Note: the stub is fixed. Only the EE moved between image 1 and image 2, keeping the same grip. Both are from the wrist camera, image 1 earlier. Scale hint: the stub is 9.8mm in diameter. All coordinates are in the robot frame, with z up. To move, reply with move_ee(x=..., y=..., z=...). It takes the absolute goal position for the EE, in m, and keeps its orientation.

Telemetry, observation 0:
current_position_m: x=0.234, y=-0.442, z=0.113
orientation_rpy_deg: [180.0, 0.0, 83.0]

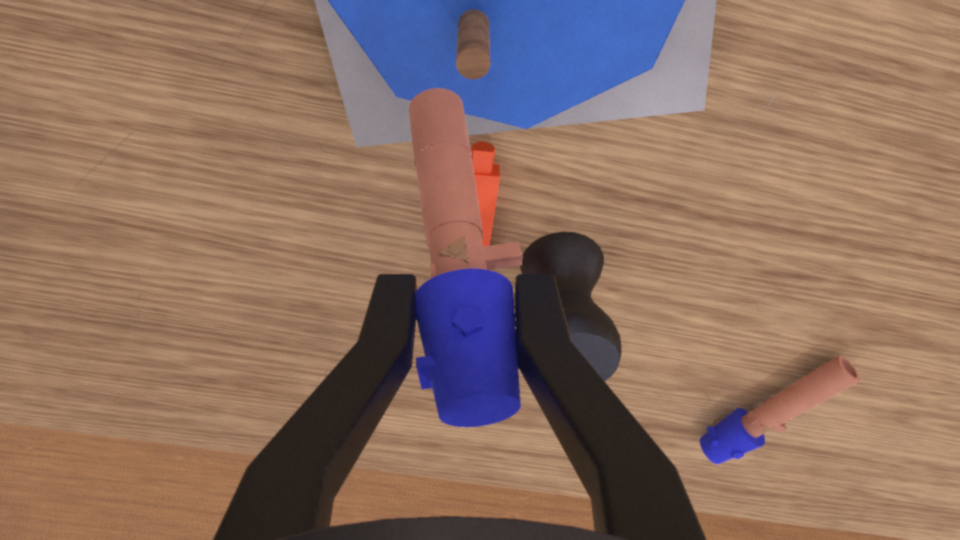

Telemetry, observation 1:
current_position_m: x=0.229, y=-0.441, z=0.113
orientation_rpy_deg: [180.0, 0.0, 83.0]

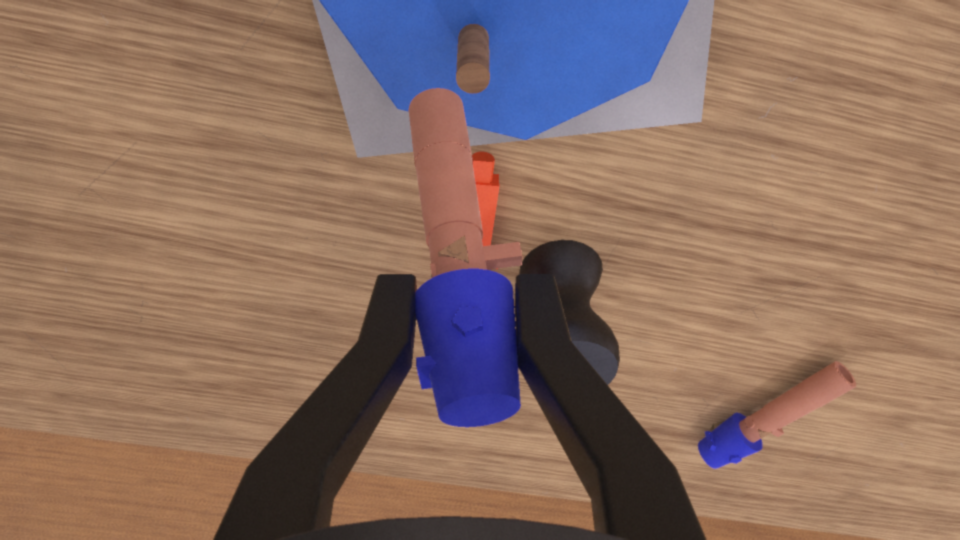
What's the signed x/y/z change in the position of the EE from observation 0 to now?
x=-0.005, y=0.001, z=0.000
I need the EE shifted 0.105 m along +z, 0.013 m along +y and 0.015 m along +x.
move_ee(x=0.244, y=-0.428, z=0.218)
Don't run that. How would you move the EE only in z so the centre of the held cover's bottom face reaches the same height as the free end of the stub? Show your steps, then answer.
Now at x=0.229, y=-0.441, z=0.113
Move by x=0.000, y=0.000, z=-0.014
x: 0.229 + 0.000 = 0.229
y: -0.441 + 0.000 = -0.441
z: 0.113 - 0.014 = 0.099
So: move_ee(x=0.229, y=-0.441, z=0.099)
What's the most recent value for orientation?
[180.0, 0.0, 83.0]
